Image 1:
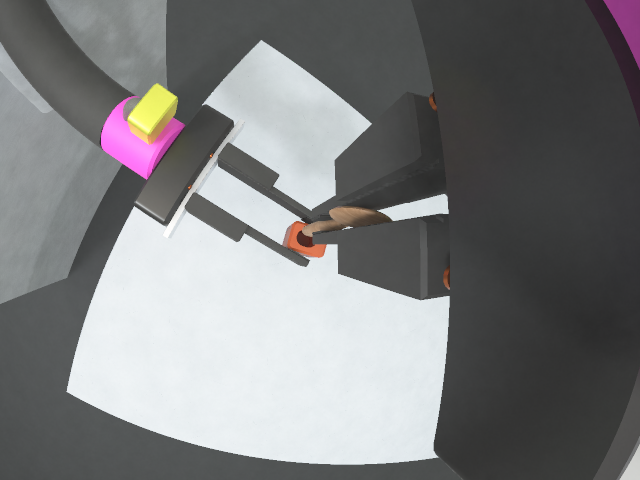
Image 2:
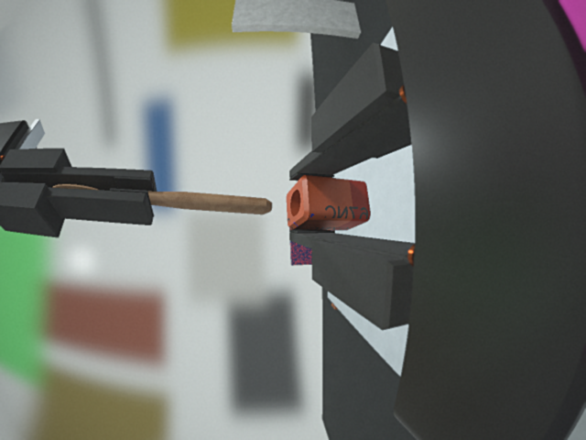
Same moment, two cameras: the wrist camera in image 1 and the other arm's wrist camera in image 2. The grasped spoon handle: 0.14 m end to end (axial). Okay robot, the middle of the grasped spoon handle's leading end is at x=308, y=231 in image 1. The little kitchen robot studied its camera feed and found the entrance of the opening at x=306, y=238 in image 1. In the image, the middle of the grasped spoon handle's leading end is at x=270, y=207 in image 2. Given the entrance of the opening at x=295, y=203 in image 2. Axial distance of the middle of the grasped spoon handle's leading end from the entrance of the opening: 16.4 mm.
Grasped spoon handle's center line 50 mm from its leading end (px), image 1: x=322, y=228
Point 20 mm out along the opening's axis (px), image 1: x=311, y=237
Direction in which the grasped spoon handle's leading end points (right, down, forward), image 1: [-0.25, 0.02, 0.97]
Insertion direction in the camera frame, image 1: [-0.27, 0.06, 0.96]
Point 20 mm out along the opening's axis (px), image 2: x=263, y=201
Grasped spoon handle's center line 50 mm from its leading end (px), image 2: x=184, y=200
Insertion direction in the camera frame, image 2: [0.94, 0.02, 0.34]
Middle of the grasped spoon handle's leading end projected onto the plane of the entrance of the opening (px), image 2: x=297, y=208
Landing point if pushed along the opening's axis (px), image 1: x=304, y=233

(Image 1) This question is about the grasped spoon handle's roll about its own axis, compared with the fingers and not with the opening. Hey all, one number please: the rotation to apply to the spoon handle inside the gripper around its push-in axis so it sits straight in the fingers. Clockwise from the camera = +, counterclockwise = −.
-19°

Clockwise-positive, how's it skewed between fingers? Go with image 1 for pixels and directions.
+19°

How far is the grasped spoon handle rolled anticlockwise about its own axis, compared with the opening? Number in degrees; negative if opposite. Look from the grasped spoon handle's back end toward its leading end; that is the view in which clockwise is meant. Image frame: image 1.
-1

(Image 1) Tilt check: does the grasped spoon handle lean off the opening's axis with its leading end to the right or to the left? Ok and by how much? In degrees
Right, 1 deg

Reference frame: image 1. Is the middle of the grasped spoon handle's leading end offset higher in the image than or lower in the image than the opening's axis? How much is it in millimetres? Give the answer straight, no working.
Higher, 5.1 mm

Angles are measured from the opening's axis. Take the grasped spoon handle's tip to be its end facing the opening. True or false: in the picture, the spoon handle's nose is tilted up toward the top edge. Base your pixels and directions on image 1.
True

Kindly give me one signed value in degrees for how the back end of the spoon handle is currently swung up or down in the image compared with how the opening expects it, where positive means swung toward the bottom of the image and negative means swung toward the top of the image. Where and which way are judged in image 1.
+2°
